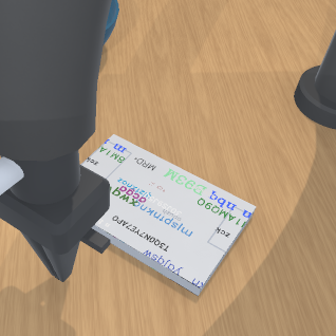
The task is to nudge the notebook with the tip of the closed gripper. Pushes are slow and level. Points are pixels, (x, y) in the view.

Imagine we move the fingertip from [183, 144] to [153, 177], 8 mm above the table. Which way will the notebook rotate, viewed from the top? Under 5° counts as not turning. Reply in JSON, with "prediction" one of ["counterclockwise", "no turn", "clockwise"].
{"prediction": "counterclockwise"}
